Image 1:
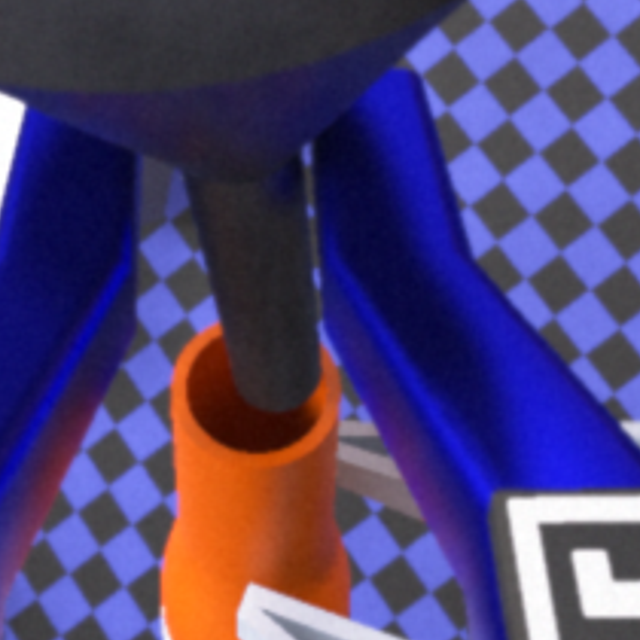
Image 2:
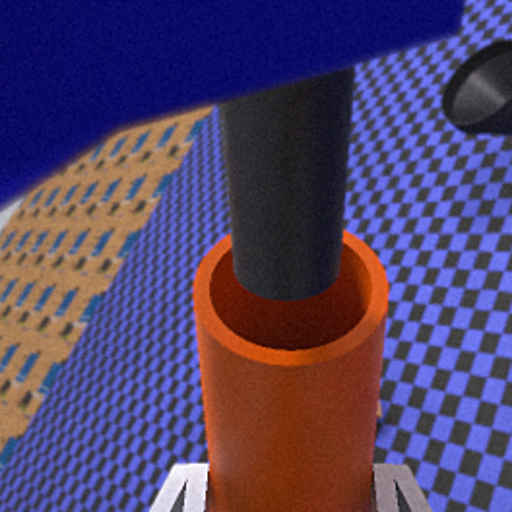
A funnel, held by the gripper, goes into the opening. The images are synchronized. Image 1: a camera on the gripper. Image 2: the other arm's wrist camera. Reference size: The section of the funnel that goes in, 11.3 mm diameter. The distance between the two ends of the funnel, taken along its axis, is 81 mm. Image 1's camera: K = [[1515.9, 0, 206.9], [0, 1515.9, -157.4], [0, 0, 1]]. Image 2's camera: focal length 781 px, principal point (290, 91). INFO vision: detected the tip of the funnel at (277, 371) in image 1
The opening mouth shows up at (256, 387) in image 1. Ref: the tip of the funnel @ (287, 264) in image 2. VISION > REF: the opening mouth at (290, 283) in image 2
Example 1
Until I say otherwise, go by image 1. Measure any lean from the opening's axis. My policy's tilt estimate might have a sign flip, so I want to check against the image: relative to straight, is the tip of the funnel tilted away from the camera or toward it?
The tip is tilted toward the camera.
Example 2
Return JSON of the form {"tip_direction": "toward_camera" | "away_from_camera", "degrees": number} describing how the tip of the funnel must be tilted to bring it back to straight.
{"tip_direction": "away_from_camera", "degrees": 2.4}
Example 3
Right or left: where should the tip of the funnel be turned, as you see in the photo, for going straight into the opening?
left
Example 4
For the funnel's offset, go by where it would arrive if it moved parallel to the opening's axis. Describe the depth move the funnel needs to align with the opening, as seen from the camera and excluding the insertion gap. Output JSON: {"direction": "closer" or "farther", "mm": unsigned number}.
{"direction": "farther", "mm": 1.2}
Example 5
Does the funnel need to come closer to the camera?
No.
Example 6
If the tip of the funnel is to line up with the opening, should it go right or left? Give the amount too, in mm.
left, 2.2 mm
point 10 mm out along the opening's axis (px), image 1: (256, 331)
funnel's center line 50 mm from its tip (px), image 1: (215, 6)
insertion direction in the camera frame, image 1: [0.02, 0.78, 0.62]
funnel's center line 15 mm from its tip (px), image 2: (286, 106)
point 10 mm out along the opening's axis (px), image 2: (290, 199)
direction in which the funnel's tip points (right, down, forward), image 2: [0.00, 0.90, 0.44]
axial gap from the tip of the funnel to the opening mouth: 4.9 mm
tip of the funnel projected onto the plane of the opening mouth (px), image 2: (287, 305)
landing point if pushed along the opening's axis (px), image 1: (277, 398)
